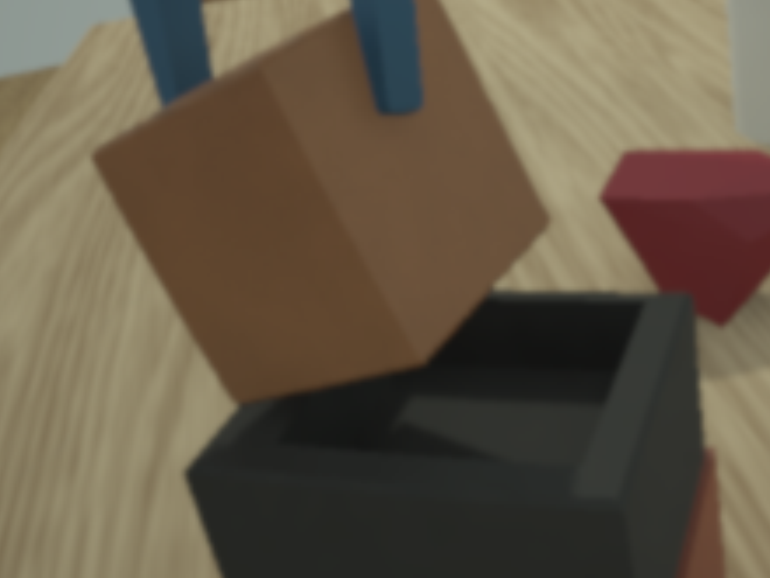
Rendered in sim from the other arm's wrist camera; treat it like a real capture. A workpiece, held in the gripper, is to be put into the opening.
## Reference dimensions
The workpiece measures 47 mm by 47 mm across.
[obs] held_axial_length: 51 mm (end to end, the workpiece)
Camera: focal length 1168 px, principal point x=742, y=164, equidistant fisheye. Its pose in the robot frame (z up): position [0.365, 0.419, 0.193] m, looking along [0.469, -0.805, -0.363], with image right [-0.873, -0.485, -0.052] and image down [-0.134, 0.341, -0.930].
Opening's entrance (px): x=471, y=369
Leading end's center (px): x=394, y=316
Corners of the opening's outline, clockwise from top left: x=389, y=295, x=646, y=301, x=582, y=465, x=274, y=443
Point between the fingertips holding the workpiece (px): x=298, y=155
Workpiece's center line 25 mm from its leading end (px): x=326, y=193
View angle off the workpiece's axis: 75 degrees
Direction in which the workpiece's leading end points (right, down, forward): [0.40, 0.87, 0.28]
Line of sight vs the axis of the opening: 60 degrees
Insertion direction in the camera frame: [0.05, 0.93, 0.36]
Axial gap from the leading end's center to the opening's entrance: 12.5 mm
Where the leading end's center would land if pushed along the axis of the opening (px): x=407, y=376
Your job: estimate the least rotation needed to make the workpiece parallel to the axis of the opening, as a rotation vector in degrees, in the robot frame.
[7, -20, 0]
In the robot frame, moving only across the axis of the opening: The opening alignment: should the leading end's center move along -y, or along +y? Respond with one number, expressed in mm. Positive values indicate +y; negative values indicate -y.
-7.6
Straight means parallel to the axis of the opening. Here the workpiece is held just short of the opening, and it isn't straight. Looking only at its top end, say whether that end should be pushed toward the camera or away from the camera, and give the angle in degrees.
Toward the camera, 10°
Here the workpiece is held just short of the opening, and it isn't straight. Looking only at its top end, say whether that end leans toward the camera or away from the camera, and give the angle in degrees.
Away from the camera, 10°
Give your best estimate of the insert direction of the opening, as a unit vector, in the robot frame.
[0.00, 0.00, -1.00]
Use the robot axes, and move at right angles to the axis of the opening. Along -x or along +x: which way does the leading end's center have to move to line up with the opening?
-x
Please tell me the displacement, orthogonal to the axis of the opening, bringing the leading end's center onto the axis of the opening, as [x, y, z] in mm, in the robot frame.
[-9.1, -7.6, 0.0]
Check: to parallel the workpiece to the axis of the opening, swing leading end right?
No
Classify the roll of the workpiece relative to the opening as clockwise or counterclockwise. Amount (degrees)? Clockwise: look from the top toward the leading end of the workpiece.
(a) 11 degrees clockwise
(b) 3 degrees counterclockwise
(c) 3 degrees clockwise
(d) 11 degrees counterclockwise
a
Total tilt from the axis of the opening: 21 degrees
